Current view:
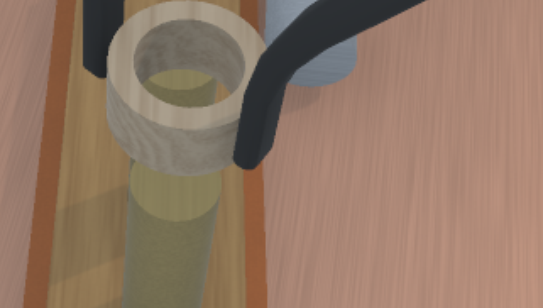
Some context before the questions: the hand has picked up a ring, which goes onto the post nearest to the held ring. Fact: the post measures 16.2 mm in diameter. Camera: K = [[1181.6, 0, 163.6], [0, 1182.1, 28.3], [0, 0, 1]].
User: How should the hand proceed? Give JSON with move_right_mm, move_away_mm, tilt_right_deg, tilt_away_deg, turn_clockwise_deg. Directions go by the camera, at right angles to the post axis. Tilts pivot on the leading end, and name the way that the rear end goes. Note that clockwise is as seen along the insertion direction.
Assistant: {"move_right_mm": 0.0, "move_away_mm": 0.0, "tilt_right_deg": 0, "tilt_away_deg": 0, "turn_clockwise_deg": 0}
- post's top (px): (175, 181)
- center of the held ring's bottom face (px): (183, 111)
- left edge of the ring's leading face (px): (106, 102)
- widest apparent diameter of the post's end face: 92 px
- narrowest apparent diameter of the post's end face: 78 px
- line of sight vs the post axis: 32°
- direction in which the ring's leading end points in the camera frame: [-0.05, 0.64, 0.77]
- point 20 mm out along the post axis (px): (183, 114)
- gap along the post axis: 21.0 mm
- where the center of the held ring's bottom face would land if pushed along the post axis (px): (175, 181)
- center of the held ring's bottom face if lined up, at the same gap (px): (183, 111)
